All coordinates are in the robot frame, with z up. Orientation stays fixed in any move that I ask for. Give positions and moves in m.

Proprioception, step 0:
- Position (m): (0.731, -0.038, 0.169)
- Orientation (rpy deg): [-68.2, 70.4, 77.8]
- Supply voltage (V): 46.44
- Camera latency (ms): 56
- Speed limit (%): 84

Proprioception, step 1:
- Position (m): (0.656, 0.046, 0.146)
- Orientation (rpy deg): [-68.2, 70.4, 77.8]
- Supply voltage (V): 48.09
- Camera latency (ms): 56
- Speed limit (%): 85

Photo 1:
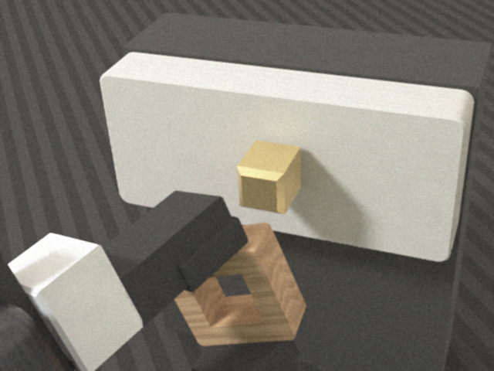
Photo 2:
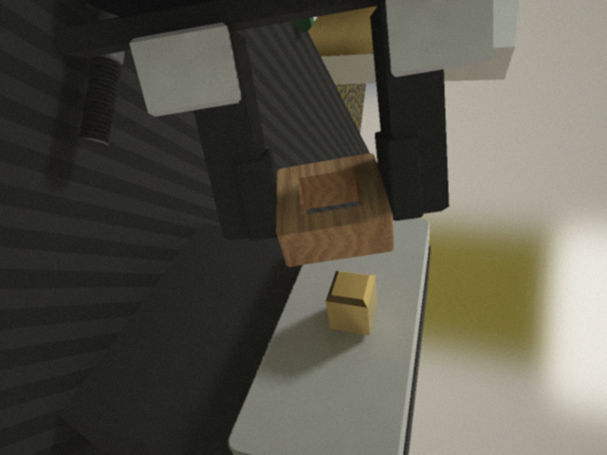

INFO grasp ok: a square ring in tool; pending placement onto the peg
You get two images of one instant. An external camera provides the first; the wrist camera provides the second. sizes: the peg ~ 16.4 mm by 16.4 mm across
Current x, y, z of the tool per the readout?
(0.656, 0.046, 0.146)
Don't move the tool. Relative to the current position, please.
(0.000, 0.000, 0.000)
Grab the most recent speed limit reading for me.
85%
